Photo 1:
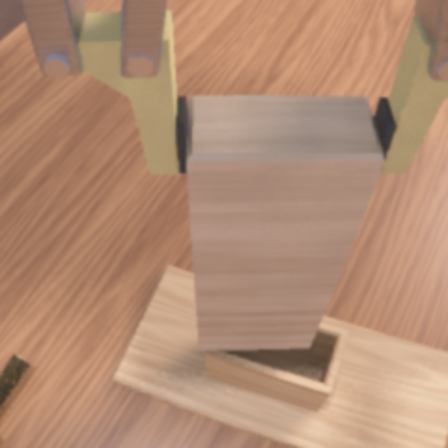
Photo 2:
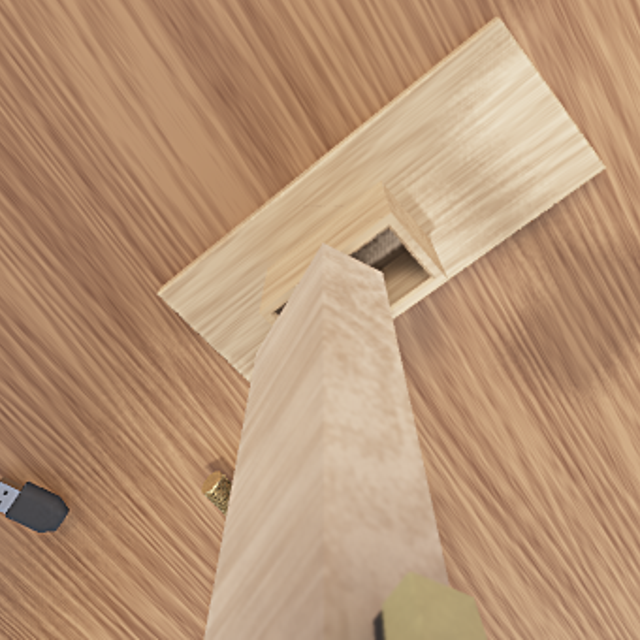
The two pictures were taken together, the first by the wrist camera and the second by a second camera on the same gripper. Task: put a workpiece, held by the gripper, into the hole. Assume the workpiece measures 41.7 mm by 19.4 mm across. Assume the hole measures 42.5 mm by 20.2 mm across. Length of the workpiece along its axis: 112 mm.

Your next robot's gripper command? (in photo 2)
Twist the workpiece 21 degrees clockwise, as seen from its tail end. Shift the workpiece 10 mm right and 5 mm closer to the camera. Then slide it straight in.
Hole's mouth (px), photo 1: (278, 342)
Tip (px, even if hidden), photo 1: (253, 327)
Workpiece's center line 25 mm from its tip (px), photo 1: (258, 299)
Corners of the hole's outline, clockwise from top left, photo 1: (235, 302), (338, 335), (324, 382), (217, 347)
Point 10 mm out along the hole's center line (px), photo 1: (281, 332)
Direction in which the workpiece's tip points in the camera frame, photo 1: [0.01, 0.63, 0.78]
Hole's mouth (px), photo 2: (352, 296)
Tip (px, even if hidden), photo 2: (317, 312)
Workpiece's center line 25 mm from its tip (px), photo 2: (316, 364)
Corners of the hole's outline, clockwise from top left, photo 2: (275, 314), (388, 229), (431, 278), (319, 359)
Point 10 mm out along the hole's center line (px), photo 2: (354, 314)
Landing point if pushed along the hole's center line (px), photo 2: (317, 312)
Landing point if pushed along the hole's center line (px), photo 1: (253, 327)
